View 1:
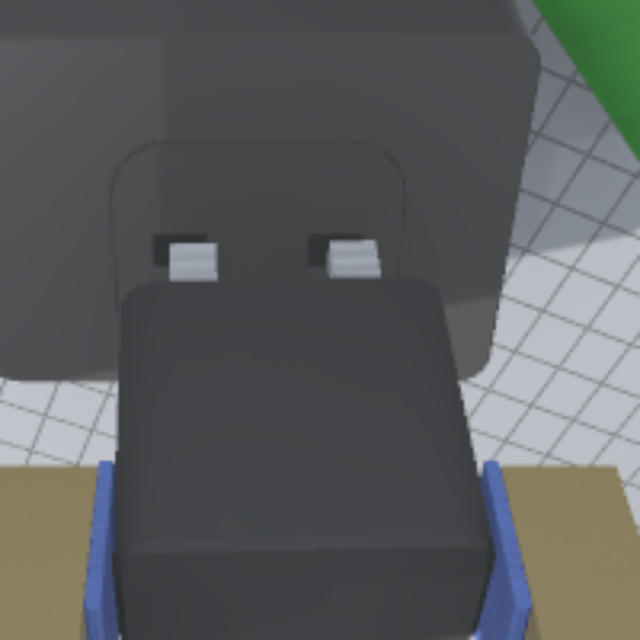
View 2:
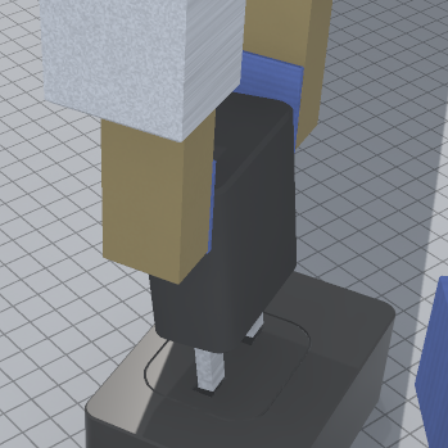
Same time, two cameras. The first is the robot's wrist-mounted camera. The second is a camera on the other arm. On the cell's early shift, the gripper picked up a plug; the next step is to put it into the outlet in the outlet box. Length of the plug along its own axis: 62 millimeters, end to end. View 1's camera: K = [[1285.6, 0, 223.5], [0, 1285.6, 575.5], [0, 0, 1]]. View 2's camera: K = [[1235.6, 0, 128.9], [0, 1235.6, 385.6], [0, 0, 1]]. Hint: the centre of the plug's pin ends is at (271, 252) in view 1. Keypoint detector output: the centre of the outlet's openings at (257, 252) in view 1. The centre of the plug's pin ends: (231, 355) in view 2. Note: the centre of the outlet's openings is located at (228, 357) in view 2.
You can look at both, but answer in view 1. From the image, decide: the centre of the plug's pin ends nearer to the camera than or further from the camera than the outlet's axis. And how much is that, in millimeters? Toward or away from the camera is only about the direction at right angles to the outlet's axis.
1.6 mm nearer
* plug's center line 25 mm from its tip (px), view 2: (226, 275)
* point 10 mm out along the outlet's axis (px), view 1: (258, 290)
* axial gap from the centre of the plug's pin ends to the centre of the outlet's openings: 2.8 mm
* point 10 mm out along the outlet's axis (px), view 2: (230, 327)
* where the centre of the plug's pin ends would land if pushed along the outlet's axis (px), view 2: (231, 364)
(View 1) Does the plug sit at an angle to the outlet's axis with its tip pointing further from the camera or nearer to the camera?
nearer
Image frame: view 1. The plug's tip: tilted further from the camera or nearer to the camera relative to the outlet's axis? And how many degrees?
6° nearer
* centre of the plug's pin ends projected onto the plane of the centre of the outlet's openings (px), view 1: (271, 241)
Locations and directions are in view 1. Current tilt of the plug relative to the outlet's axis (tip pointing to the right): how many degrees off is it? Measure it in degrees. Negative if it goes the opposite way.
-1
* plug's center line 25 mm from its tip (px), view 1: (282, 374)
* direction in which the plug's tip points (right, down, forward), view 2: [0.11, 0.74, 0.66]
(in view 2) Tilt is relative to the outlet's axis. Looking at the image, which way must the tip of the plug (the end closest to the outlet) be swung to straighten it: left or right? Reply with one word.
left
